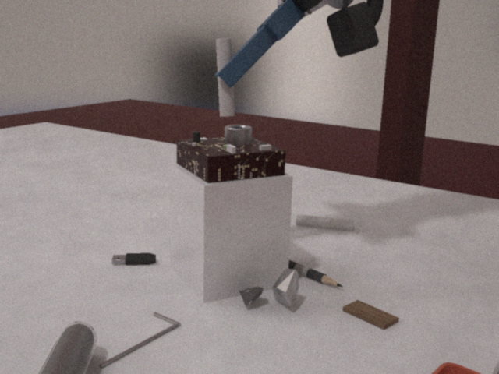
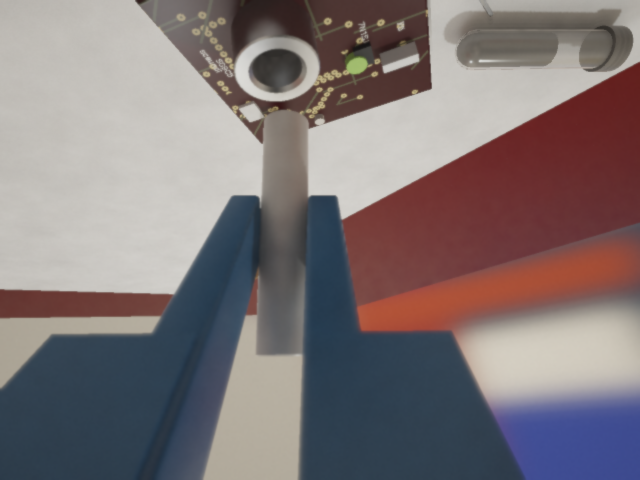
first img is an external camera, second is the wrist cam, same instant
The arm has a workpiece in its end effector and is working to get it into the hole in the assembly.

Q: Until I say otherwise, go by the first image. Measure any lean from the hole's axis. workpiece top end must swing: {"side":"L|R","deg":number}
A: {"side":"R","deg":4}

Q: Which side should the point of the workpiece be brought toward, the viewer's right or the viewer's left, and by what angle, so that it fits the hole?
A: The viewer's left, 4°

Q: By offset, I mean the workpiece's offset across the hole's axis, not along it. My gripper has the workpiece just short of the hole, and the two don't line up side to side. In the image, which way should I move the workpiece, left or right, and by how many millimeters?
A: Right, 9 mm

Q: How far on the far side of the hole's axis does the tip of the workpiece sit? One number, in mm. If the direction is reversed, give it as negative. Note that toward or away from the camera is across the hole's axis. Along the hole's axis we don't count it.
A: -2

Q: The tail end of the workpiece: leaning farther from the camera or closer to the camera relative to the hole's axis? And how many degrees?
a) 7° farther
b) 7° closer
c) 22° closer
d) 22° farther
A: a
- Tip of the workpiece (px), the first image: (227, 116)
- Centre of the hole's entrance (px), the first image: (238, 126)
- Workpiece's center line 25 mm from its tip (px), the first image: (225, 85)
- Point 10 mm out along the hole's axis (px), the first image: (238, 115)
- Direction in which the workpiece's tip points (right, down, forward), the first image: [0.05, 0.99, 0.15]
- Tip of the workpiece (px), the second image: (286, 123)
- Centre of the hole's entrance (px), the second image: (277, 72)
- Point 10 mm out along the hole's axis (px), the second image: (281, 103)
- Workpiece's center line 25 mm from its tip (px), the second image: (284, 206)
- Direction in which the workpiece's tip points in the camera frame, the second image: [-0.01, -0.96, 0.28]
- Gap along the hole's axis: 9 mm
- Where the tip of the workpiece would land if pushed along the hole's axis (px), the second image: (282, 97)
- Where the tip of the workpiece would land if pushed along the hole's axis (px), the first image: (227, 127)
